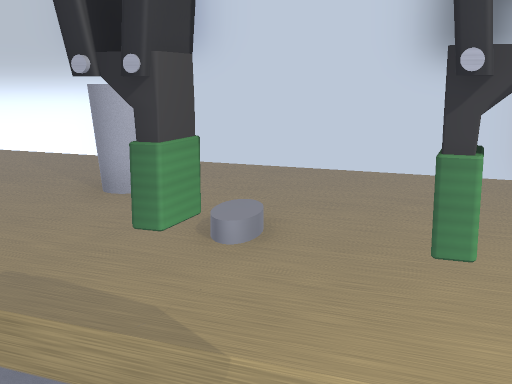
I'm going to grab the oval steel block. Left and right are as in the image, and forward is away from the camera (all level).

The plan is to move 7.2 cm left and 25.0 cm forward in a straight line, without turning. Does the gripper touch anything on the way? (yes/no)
no
